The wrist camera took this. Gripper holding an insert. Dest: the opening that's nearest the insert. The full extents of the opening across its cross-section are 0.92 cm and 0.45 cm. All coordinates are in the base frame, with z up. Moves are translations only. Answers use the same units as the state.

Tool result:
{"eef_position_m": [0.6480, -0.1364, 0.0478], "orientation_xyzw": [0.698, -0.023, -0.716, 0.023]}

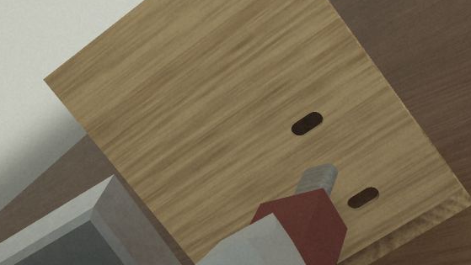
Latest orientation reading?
[0.698, -0.023, -0.716, 0.023]
